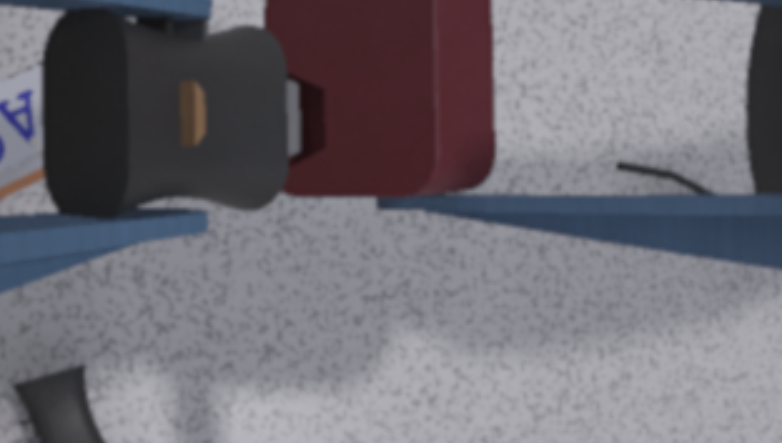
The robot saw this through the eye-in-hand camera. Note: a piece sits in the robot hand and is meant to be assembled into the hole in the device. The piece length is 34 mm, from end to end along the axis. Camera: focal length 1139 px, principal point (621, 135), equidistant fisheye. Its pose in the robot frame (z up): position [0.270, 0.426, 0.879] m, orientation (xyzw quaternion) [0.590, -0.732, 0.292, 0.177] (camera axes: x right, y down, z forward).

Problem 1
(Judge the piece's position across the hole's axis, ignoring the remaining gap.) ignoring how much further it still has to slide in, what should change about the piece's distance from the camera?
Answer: make it farther
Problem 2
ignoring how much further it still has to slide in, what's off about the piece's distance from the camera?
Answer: it's too close
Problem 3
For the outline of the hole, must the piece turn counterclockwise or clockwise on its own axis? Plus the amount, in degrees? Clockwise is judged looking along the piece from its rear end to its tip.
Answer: 0.0°
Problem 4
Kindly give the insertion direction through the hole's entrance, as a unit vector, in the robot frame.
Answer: [0.00, -0.85, -0.53]
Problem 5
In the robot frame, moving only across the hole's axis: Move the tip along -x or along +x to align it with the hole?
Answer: +x
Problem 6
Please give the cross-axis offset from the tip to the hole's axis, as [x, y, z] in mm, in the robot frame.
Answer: [3.8, 6.9, -11.2]
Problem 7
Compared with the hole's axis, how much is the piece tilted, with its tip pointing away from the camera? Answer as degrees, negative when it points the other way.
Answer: 0.0
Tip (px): (278, 118)
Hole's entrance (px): (304, 119)
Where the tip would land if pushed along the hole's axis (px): (381, 121)
